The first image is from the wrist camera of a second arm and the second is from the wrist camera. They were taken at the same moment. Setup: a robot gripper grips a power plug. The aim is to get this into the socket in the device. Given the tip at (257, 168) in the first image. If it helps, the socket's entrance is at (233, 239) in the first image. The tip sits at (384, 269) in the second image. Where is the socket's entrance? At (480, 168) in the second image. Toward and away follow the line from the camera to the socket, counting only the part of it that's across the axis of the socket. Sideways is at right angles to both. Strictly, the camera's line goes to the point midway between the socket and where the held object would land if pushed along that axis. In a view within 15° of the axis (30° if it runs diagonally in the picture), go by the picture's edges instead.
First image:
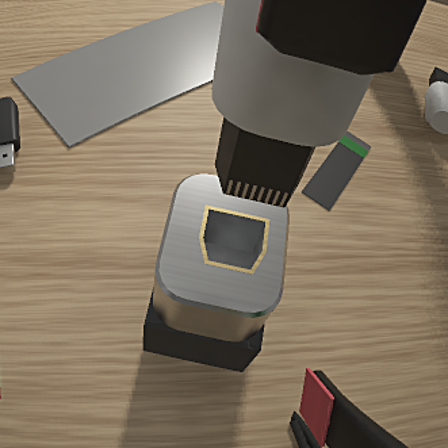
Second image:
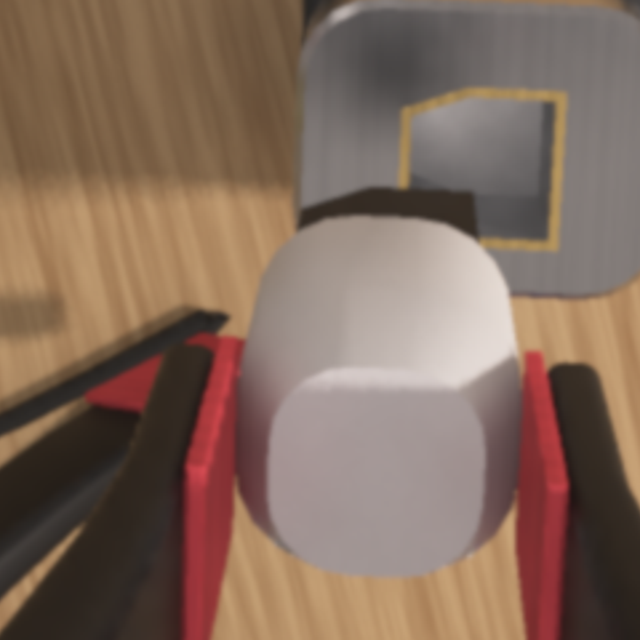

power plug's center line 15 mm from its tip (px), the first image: (279, 102)
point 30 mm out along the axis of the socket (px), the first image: (261, 160)
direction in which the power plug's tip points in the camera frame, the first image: [0.00, 0.43, 0.90]
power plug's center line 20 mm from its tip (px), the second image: (380, 359)
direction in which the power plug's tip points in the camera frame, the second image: [0.05, -0.18, 0.98]
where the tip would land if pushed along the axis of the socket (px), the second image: (389, 149)
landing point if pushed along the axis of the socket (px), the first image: (221, 271)
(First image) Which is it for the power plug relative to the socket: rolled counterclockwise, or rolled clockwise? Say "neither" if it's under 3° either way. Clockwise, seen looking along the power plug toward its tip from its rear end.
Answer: neither
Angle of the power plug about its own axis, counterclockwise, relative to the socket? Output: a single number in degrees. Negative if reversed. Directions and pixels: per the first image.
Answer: 0
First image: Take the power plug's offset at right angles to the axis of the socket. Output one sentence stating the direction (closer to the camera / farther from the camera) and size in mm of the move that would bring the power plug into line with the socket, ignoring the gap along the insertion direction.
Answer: Move it 10 mm farther from the camera.
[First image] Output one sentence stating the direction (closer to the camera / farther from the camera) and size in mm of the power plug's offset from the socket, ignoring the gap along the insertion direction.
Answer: The power plug is 10 mm closer to the camera.
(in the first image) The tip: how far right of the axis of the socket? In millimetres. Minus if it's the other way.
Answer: 0
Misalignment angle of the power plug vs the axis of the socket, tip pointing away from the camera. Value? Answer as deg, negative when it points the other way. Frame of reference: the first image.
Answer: 0
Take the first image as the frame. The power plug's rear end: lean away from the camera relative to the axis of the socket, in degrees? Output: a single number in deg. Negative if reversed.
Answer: 0
